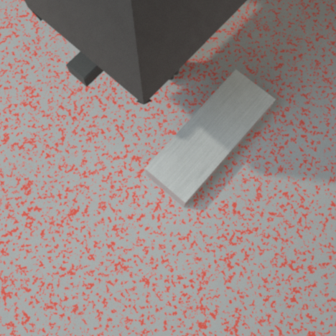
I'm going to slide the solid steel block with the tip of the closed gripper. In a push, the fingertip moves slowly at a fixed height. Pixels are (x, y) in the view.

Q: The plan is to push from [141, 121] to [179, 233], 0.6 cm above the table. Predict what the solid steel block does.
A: It slides, and turns counterclockwise by about 30° (seen from above).
